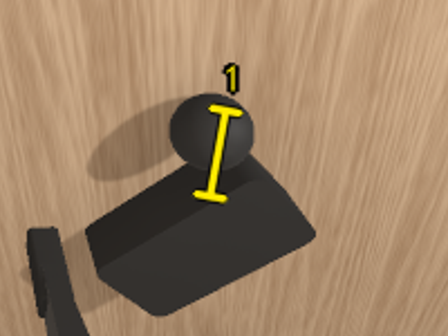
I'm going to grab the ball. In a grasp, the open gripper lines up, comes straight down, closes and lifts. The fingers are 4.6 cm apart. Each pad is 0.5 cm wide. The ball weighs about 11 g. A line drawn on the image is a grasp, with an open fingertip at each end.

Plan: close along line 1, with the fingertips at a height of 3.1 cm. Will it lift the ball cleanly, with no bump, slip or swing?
No
